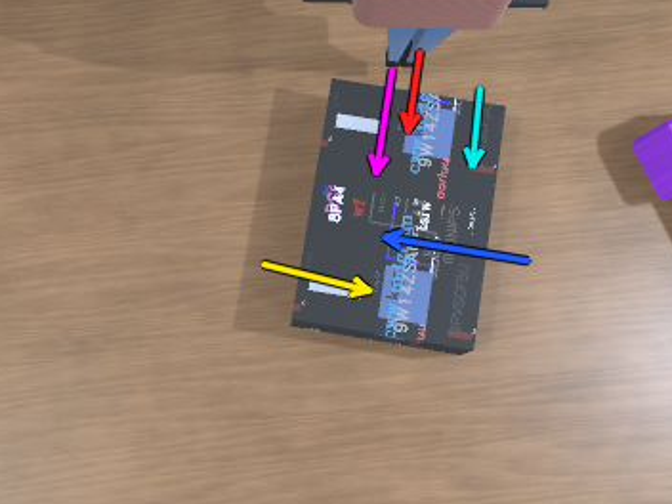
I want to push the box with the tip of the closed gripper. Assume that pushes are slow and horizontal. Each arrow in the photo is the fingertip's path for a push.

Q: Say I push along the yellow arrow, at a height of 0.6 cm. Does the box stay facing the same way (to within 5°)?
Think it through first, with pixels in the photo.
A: The push goes from (264, 264) to (368, 290).
In the photo, it goes mostly right.
The center of mass is at (396, 217). Projected to the push's height, it's at (393, 222).
The push's line passes below the center of mass.
Pushing right, below the center of mass, turns it counterclockwise.
Answer: No
